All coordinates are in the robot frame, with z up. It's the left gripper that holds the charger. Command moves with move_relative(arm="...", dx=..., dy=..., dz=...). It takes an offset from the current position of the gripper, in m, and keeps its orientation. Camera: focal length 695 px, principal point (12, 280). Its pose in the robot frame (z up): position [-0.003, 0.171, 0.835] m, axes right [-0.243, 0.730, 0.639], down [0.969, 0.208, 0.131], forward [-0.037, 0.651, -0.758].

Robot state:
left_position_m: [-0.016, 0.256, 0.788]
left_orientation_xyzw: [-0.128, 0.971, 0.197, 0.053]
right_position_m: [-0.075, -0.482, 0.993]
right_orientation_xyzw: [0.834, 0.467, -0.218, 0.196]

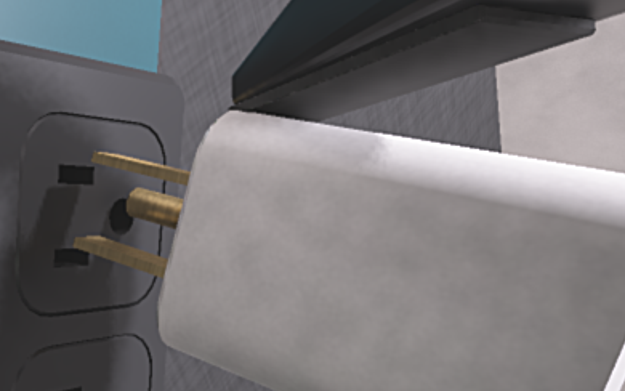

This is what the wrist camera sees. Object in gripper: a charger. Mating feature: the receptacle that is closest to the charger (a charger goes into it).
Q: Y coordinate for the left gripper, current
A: 0.256

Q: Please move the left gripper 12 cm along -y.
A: move_relative(arm="left", dx=0.000, dy=-0.120, dz=0.000)

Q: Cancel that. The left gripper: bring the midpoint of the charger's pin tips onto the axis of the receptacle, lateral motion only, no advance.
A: move_relative(arm="left", dx=0.003, dy=0.001, dz=0.000)
